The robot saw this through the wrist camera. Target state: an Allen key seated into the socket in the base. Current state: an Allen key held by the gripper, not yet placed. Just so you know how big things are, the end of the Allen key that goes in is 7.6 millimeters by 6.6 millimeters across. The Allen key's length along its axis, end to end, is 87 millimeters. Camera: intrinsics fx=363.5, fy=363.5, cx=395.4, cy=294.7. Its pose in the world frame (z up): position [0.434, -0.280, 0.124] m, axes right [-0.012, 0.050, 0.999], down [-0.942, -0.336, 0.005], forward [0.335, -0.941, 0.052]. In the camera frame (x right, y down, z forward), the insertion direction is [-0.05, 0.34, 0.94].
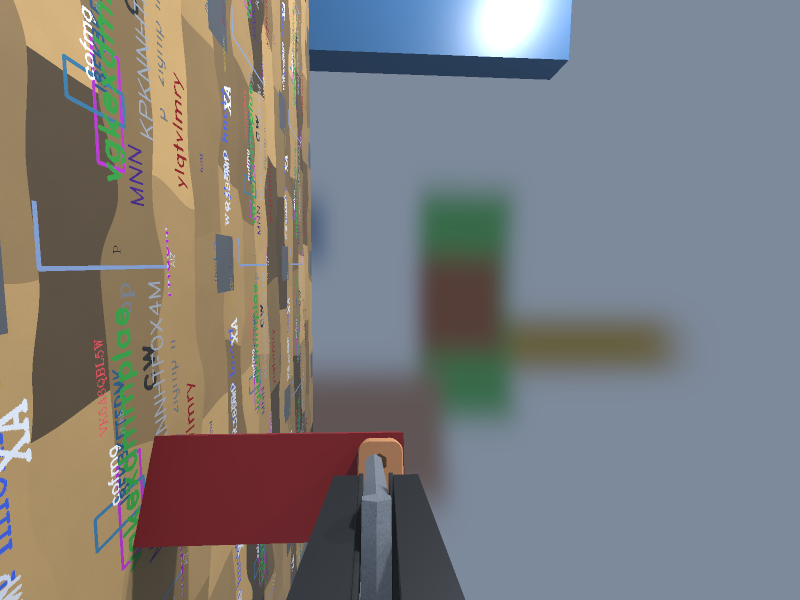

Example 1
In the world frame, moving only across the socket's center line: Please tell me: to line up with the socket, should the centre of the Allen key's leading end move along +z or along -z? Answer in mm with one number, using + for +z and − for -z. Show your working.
Move right ≈ 2.5 mm, along [-0.01, 0.00, 1.00]
Move down in the image ≈ 1.3 mm, along [-1.00, 0.00, -0.01]
z: 2.5 × 1.0 + 1.3 × -0.01 = 2.5 mm
=> 2.5
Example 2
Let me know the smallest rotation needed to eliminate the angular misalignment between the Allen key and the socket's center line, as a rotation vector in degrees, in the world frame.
[-1, 0, -3]
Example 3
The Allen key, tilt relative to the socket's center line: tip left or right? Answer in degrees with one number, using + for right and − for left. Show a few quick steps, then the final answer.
Tip at (373, 462)
50 mm back along its center line: (374, 486)
If it were straight, that would be at (372, 478)
The difference has a component of 2.4 px right
At about 3.22 px/mm, that's 2.4 / 3.22 = 0.7 mm
Its rear end leans asin(0.7 / 50) = 1° that way, so its tip points left
=> -1
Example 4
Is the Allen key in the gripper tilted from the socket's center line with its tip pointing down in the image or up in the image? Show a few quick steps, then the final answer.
Tip at (373, 462)
50 mm back along its center line: (374, 486)
If it were straight, that would be at (372, 478)
The difference has a component of 8.0 px down in the image
At about 3.59 px/mm, that's 8.0 / 3.59 = 2.2 mm
Its rear end leans asin(2.2 / 50) = 3° that way, so its tip points up in the image
=> Up
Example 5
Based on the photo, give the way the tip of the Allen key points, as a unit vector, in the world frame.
[0.04, -1.00, -0.01]
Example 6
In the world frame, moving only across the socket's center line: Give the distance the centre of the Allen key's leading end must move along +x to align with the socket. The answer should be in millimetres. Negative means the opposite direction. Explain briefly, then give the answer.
Move right ≈ 2.5 mm, along [-0.01, 0.00, 1.00]
Move down in the image ≈ 1.3 mm, along [-1.00, 0.00, -0.01]
x: 2.5 × -0.01 + 1.3 × -1.0 = -1.3 mm
=> -1.3
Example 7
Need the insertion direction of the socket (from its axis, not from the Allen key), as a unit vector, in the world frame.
[0.00, -1.00, 0.00]
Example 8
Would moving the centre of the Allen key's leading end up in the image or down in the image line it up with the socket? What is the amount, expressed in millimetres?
1.3 mm down
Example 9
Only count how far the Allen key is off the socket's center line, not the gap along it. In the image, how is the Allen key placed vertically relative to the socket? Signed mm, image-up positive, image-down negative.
+1.3 mm
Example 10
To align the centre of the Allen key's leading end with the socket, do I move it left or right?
Right
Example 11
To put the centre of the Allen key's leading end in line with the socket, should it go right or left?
Right
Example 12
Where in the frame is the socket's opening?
(379, 462)
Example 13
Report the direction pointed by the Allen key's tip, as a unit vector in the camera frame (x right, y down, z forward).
[-0.06, 0.29, 0.95]
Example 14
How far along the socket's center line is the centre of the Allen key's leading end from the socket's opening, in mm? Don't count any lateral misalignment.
Can't tell exactly from nearly end-on: roughly 4 to 24 mm. A side view would settle it.
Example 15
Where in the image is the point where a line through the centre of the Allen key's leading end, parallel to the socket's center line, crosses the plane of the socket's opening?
(374, 459)
